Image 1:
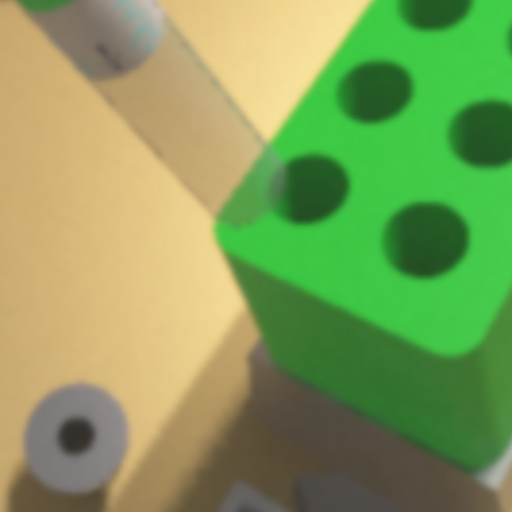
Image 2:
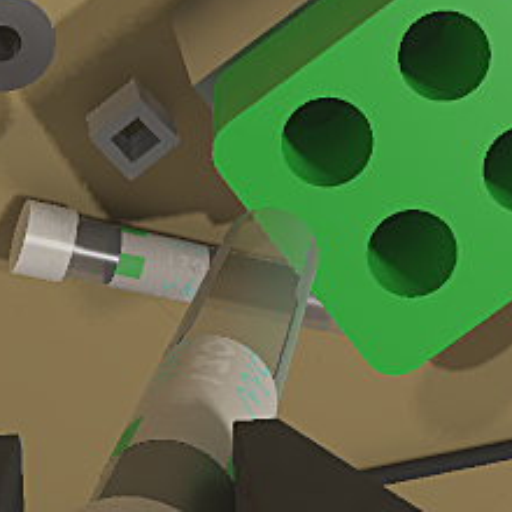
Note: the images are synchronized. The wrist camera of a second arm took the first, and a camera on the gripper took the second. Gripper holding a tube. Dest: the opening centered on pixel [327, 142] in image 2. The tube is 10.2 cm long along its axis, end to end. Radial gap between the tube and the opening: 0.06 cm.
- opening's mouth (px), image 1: [308, 188]
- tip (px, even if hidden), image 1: [246, 188]
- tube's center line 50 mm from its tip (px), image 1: [119, 37]
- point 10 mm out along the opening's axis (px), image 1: [298, 160]
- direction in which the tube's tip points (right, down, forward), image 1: [0.40, 0.58, 0.71]
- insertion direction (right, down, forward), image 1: [0.24, 0.67, 0.70]
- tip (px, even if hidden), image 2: [271, 251]
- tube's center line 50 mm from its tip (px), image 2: [214, 395]
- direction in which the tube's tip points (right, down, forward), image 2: [0.17, -0.12, 0.98]
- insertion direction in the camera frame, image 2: [-0.02, -0.11, 0.99]
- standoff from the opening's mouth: 24.6 mm
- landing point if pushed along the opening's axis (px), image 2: [265, 205]
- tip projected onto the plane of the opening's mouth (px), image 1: [276, 258]

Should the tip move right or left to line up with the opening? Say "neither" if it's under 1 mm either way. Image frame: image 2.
right

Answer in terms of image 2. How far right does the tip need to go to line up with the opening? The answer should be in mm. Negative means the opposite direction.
+13.9

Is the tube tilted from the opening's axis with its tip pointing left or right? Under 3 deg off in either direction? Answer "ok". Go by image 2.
right

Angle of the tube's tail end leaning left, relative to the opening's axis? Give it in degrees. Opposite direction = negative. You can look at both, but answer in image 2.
+10.6

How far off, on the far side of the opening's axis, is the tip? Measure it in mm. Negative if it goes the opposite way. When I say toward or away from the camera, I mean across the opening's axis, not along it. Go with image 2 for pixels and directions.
+9.5

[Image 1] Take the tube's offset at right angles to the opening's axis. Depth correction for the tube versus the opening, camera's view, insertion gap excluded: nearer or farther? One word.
farther

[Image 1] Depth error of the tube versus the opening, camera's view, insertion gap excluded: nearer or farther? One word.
nearer
